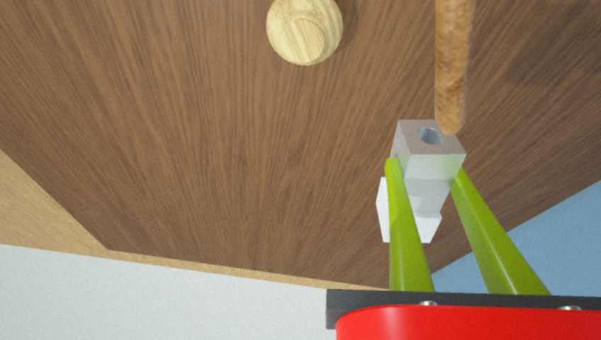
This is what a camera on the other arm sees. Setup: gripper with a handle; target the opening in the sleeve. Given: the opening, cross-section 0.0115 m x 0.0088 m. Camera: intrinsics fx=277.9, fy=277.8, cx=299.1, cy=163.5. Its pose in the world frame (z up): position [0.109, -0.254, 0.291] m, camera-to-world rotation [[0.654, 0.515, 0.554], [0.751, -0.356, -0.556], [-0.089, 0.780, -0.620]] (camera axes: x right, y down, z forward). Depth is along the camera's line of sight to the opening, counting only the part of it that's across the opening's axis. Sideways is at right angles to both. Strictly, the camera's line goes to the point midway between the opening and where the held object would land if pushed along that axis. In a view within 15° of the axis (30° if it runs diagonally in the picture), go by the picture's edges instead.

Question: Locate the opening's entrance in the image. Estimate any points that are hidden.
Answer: (429, 135)
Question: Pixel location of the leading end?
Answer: (449, 129)
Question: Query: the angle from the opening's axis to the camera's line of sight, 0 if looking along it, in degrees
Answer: 55.3 degrees
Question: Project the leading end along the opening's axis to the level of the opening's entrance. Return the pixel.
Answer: (433, 169)
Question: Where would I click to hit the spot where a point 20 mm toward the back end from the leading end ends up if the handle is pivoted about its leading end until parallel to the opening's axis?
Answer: (472, 67)
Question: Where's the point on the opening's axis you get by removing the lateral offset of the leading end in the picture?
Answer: (442, 96)
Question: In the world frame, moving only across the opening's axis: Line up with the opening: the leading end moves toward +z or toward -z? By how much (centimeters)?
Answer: -z, 1.97 cm
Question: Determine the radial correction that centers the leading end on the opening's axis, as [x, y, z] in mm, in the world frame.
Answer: [4.2, 0.9, -19.7]
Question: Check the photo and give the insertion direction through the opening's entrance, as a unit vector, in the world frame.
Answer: [0.79, -0.60, 0.14]
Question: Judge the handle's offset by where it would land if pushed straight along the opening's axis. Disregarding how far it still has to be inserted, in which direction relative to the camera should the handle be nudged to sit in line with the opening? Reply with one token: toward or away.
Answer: away
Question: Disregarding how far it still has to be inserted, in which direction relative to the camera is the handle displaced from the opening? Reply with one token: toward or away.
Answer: toward
